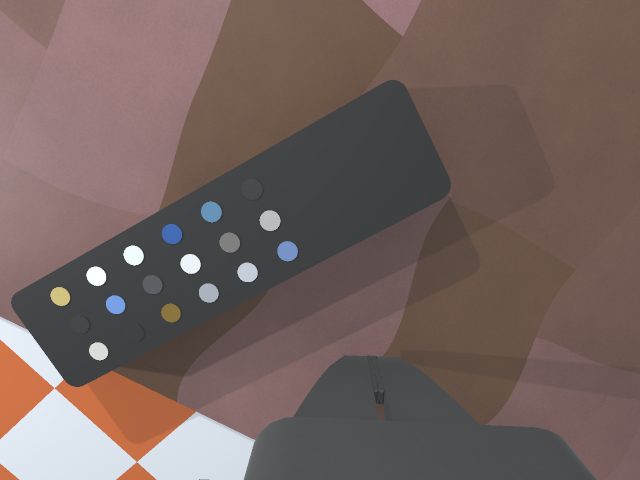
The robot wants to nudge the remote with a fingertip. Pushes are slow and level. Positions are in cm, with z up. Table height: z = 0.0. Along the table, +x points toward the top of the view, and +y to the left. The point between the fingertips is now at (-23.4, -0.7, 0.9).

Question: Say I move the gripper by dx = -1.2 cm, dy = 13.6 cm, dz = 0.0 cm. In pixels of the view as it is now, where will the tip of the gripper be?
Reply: (29, 382)

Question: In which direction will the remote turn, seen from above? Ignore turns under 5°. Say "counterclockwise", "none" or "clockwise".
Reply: none

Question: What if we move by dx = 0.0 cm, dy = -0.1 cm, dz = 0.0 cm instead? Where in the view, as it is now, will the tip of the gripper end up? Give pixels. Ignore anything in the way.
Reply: (374, 361)

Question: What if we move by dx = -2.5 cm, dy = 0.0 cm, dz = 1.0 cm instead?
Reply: (372, 437)
